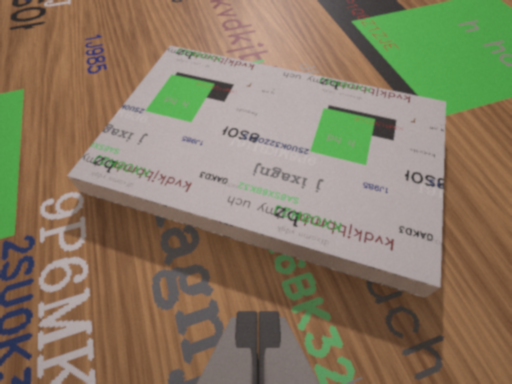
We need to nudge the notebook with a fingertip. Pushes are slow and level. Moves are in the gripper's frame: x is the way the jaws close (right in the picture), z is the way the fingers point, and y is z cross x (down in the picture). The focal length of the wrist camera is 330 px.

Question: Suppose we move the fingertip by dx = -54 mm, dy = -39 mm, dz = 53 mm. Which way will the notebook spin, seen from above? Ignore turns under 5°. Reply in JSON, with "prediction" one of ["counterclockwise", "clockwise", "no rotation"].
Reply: {"prediction": "clockwise"}
